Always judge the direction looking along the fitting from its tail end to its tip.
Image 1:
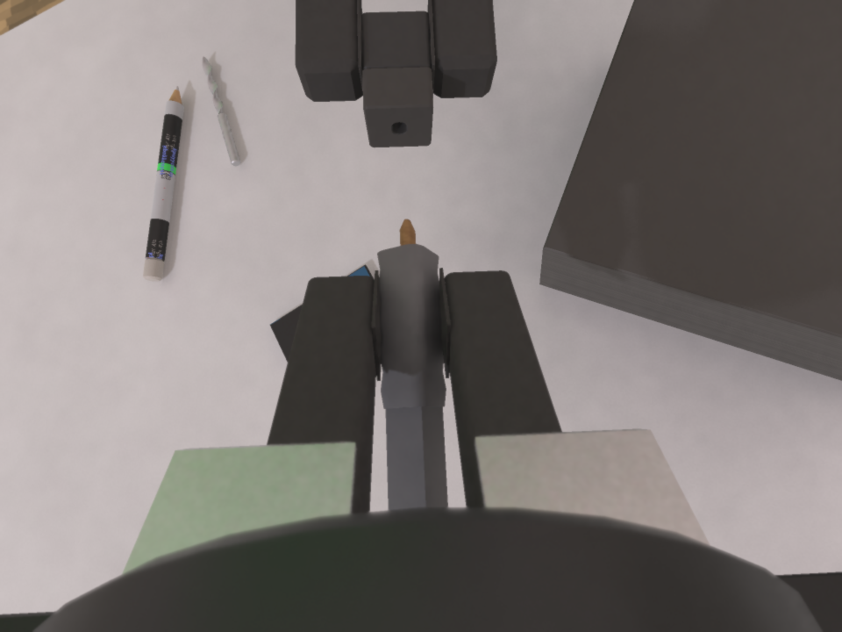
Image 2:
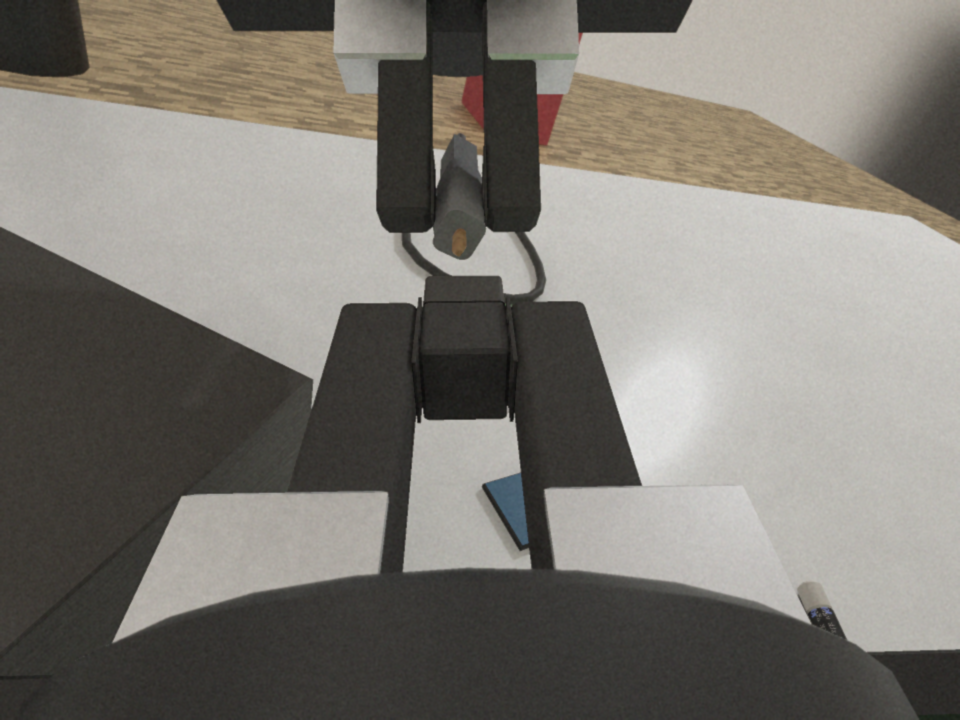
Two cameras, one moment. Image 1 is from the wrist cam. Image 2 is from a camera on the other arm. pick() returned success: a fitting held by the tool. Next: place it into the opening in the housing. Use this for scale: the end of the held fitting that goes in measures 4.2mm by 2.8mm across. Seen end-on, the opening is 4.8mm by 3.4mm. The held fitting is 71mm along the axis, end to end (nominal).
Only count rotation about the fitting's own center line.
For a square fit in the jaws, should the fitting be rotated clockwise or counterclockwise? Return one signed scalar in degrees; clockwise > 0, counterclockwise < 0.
29
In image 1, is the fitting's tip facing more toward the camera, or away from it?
Away
